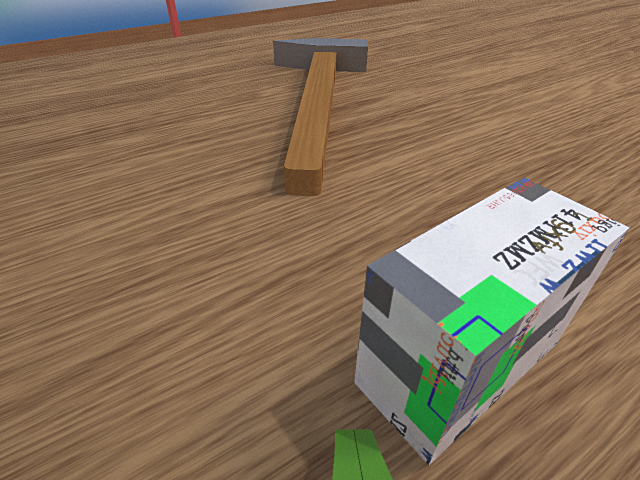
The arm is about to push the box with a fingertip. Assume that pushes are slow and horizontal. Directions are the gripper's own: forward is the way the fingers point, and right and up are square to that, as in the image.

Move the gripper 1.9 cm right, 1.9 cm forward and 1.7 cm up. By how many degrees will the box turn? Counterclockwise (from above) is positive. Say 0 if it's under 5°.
-7

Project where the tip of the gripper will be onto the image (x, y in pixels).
(403, 363)

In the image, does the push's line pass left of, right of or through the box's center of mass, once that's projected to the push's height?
Left of it
